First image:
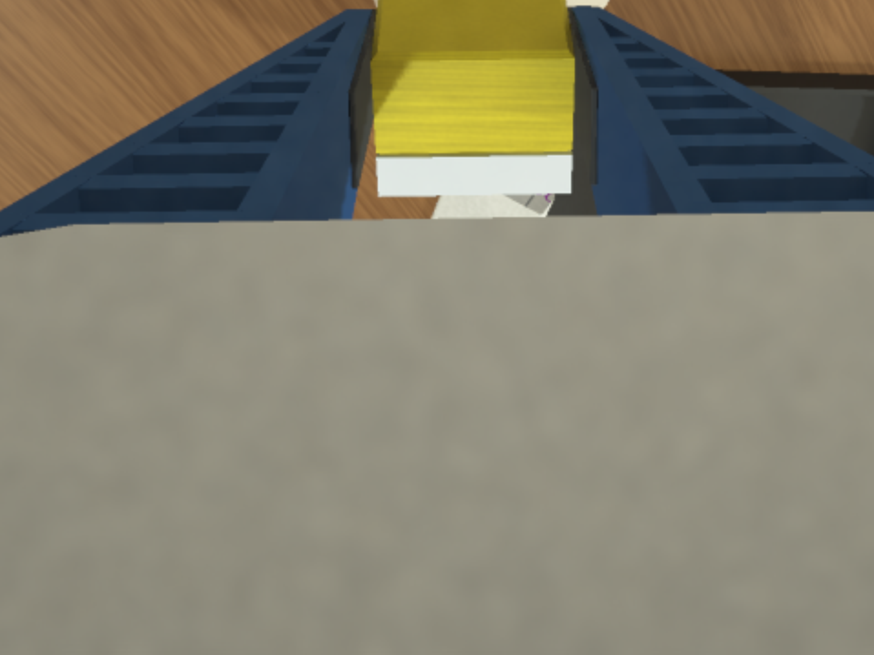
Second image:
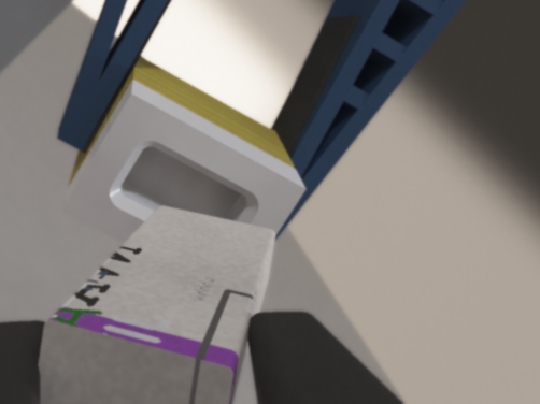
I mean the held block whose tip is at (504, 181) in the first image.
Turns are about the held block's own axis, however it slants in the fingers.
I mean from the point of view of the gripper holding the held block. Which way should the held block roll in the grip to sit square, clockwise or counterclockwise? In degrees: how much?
Counterclockwise, 10 degrees

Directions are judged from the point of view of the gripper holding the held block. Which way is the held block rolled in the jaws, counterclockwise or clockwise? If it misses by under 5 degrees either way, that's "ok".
Clockwise

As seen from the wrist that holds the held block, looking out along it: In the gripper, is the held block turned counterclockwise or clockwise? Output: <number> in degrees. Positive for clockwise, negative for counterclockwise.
10

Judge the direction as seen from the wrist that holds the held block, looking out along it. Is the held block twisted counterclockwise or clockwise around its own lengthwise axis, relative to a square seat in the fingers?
Clockwise

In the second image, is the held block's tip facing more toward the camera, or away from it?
Away
